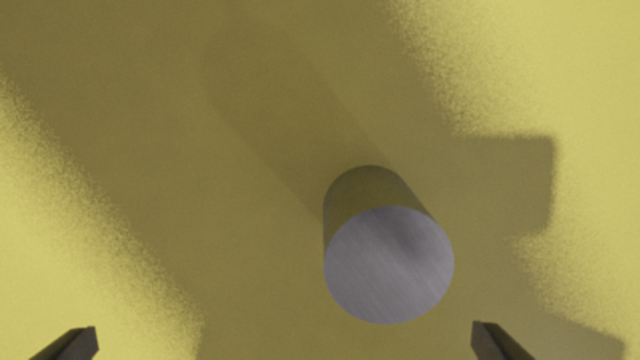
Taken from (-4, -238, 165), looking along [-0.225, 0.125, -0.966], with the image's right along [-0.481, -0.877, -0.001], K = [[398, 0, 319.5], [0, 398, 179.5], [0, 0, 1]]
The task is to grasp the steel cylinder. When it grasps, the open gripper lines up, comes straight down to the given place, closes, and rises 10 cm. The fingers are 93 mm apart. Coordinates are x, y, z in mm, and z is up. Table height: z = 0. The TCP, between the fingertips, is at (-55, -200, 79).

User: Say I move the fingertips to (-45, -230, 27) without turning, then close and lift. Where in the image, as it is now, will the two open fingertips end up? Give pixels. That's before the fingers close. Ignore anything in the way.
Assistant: (227, 189) and (486, 186)

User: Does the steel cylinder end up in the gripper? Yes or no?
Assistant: No

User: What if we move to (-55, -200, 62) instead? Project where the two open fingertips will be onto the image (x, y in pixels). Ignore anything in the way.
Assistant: (128, 301) and (450, 297)

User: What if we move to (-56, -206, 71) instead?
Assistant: (136, 311) and (483, 307)

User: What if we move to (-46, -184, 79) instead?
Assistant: (25, 335) and (396, 331)

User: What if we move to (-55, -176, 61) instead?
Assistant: (67, 331) and (376, 327)
